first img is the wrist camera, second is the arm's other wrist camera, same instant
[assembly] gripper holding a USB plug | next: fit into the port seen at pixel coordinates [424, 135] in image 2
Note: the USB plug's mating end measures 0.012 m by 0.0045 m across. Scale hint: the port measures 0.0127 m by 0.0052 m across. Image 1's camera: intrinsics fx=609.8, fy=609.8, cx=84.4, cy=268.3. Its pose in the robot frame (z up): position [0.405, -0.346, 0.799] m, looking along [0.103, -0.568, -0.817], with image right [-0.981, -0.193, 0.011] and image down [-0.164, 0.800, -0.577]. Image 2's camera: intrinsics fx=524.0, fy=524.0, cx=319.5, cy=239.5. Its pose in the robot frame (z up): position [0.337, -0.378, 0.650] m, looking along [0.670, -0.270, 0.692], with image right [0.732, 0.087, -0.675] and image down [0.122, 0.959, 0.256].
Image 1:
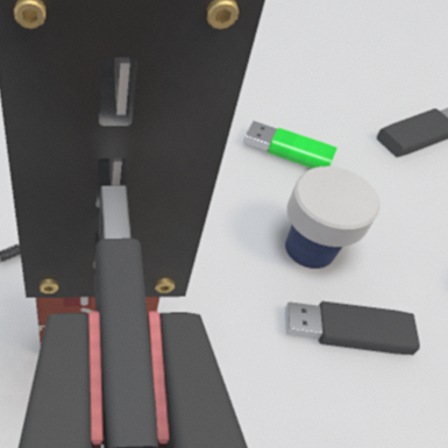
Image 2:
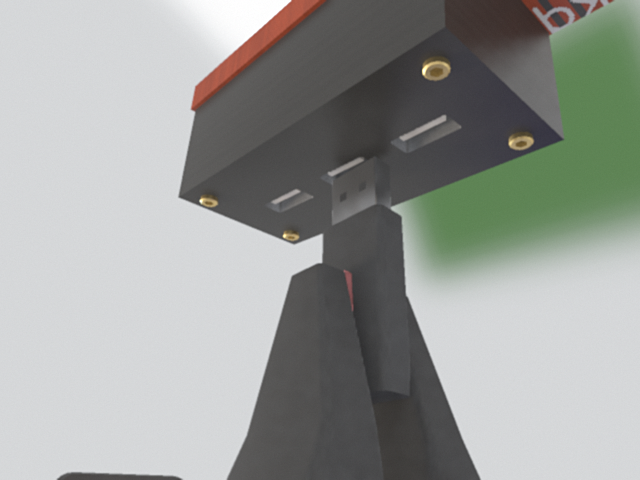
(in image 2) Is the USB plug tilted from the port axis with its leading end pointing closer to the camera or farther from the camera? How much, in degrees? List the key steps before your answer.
If it were straight, the USB plug would be seen about 59° from end-on
It's seen about 54° from end-on
Its rear end leans 59 - 54 = 5° closer to the camera, so its leading end points farther from the camera
Answer: Farther, 5°
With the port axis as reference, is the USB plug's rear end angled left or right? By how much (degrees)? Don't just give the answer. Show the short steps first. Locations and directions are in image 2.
Leading end at (360, 172)
30 mm back along its center line: (362, 311)
If it were straight, that would be at (354, 315)
The difference has a component of 8.4 px right
At about 5.57 px/mm, that's 8.4 / 5.57 = 1.5 mm
Its rear end leans asin(1.5 / 30) = 3° that way, so its leading end points left
Answer: Right, 3°
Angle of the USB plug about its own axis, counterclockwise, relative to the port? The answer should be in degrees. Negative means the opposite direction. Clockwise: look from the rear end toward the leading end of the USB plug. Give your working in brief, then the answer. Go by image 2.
Across its leading end, its midline runs from (339, 184) to (382, 160)
Matched to the port, that would run from (339, 184) to (382, 160)
So it's rolled about 0°
Answer: 0
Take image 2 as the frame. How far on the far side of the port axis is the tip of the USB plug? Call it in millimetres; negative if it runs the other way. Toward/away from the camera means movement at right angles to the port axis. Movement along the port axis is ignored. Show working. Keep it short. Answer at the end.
Image 2: leading end at (360, 172), port at (424, 135)
Image 1: leading end at (111, 205), port at (106, 251)
Let g be the gap along the axis, d the offset away from image 2's camera, and s the offset to the right in image 2
s ≈ -12.4 mm
In image 2 it looks 6.9 mm out along the axis: 0.82 g + 0.57 d + 0.04 s = 6.9
In image 1 it looks -8.3 mm out along the axis: 0.8 g - 0.42 d + 0.43 s = -8.3
Solving: g = 1.8 mm, d = 10.4 mm
Answer: 10.4
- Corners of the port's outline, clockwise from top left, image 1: (95, 231), (121, 231), (117, 268), (93, 268)
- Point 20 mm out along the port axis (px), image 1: (110, 336)
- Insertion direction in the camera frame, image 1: [-0.01, -0.82, 0.58]
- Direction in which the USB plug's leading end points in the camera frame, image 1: [-0.04, -0.86, 0.50]
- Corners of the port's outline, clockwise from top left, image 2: (389, 142), (445, 114), (462, 127), (406, 153)
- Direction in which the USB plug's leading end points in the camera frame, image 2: [0.02, -0.88, 0.48]
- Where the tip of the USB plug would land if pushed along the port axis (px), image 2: (360, 165)
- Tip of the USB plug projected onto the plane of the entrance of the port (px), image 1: (111, 198)
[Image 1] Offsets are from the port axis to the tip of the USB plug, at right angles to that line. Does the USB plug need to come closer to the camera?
No.
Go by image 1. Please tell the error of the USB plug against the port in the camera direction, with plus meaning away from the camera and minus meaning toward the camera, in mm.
-16.1 mm
